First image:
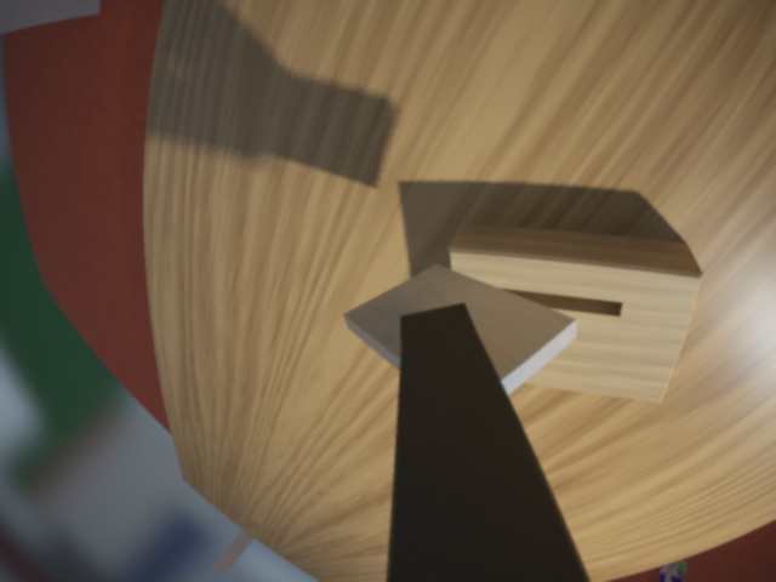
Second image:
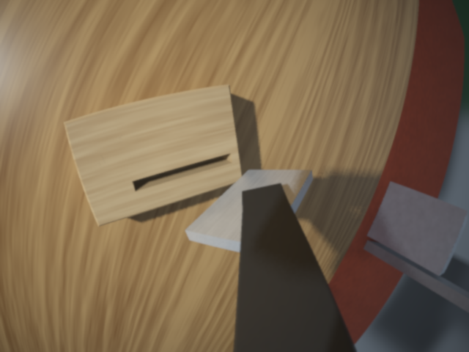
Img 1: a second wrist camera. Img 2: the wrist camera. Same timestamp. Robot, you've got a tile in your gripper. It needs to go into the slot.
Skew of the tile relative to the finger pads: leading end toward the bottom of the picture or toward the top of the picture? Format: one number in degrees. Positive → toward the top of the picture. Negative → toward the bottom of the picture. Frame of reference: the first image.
2

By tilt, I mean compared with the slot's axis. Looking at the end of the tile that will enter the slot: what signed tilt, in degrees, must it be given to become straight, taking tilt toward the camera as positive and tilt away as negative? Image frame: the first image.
-13°

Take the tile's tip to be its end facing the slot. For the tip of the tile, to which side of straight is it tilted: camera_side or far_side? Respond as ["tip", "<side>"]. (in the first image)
["tip", "camera_side"]

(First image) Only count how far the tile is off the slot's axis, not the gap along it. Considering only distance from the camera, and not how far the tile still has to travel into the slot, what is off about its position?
It is too close to the camera

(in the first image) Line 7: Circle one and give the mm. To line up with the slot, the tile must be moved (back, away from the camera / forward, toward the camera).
Back, away from the camera, 11.5 mm

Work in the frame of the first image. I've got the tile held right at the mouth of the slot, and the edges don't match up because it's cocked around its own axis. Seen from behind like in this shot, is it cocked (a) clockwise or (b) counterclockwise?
b

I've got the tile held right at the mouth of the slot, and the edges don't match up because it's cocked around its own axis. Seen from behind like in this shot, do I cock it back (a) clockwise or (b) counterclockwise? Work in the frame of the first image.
a

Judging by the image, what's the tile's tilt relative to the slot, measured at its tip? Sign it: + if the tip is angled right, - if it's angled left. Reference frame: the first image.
30°

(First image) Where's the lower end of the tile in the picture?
(497, 294)

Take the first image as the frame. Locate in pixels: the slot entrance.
(542, 300)

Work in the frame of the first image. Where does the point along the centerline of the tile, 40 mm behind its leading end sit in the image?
(399, 356)

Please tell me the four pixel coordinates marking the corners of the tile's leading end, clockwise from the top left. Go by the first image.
(437, 264), (576, 318), (576, 336), (440, 278)

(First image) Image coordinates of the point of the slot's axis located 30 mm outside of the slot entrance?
(531, 347)

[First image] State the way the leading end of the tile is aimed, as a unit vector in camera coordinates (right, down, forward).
[0.82, -0.44, 0.36]

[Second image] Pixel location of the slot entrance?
(184, 171)

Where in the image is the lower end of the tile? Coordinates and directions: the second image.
(223, 199)

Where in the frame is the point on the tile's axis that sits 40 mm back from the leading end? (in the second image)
(290, 205)

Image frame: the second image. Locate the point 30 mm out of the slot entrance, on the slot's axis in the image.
(199, 186)

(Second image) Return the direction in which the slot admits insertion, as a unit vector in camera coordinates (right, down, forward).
[-0.44, -0.27, 0.86]

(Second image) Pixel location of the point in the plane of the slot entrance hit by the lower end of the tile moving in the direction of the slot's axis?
(208, 186)

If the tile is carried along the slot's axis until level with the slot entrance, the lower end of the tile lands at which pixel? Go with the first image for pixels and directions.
(510, 263)

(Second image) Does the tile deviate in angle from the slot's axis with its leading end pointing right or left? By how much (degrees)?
Left, 30 deg

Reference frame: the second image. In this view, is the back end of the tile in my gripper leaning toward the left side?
No

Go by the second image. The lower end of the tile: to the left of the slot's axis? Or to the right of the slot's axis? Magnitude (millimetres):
Right, 15.5 mm

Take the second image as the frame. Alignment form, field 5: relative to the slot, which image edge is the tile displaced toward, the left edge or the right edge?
Right edge
